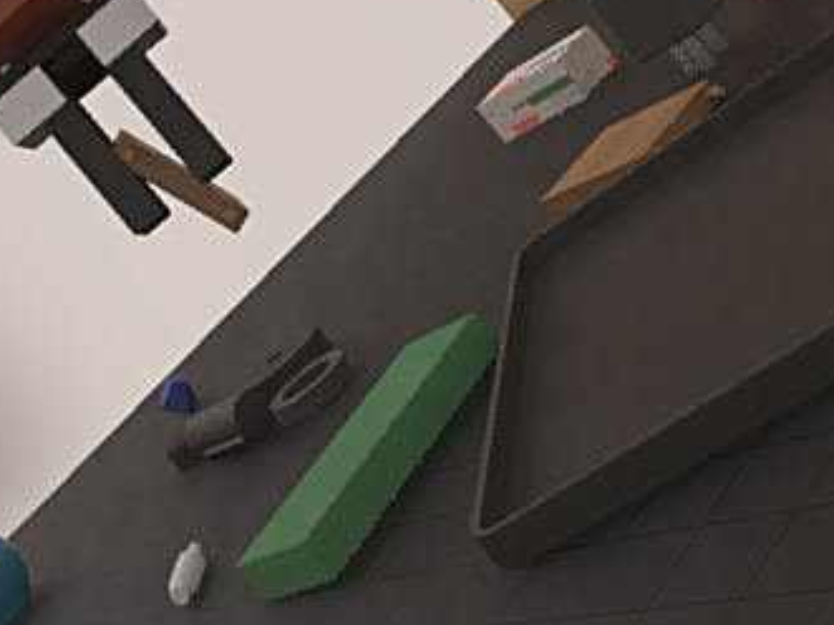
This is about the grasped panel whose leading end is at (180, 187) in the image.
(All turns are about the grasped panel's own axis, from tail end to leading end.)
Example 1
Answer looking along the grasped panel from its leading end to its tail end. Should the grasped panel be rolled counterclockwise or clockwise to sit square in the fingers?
Clockwise

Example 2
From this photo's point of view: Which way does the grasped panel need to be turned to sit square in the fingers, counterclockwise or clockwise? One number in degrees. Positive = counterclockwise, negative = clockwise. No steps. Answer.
-18.6

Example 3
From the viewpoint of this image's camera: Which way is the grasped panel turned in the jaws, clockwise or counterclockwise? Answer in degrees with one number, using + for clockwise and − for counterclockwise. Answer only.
-18.6
